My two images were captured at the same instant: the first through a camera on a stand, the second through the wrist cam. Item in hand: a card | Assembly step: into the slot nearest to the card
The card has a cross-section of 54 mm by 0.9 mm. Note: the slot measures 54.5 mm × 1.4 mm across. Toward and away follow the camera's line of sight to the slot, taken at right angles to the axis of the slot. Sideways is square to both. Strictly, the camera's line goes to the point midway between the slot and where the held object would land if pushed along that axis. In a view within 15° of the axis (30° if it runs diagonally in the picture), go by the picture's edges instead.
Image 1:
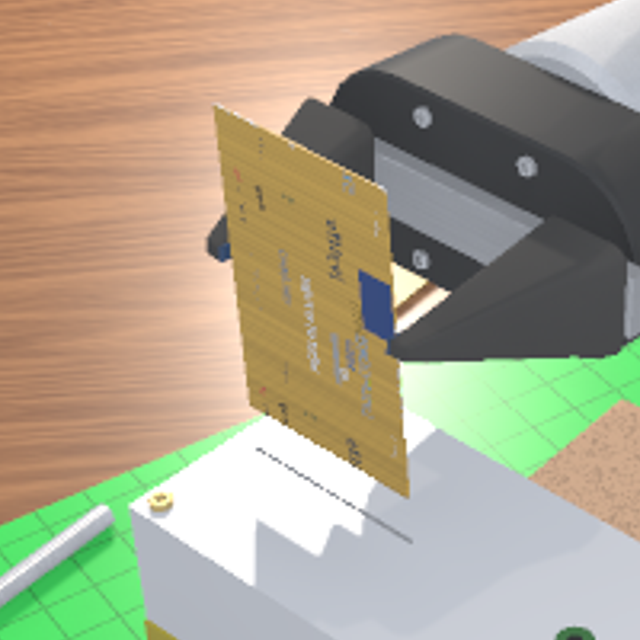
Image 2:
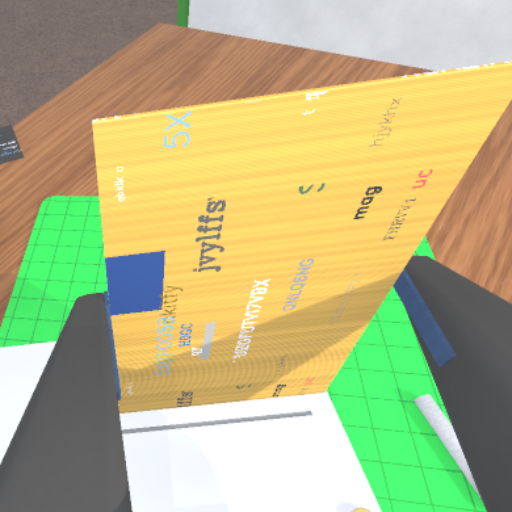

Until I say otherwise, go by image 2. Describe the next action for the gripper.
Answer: It's lined up and straight, so slide it straight in.
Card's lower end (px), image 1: [327, 450]
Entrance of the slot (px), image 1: [331, 493]
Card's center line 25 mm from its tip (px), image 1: [319, 367]
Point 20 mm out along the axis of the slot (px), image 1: [324, 428]
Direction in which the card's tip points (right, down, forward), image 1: [0.00, 0.82, 0.57]
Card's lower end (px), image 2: [220, 402]
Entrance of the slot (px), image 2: [215, 422]
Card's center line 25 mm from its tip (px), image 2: [234, 351]
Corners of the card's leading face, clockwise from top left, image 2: [124, 410], [317, 390], [319, 393], [124, 413]
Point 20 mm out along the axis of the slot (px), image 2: [224, 389]
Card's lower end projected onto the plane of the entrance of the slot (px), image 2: [214, 422]
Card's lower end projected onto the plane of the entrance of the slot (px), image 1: [332, 493]

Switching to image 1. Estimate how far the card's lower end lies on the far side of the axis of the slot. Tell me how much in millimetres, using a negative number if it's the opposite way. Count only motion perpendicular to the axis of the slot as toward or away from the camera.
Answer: -0.1
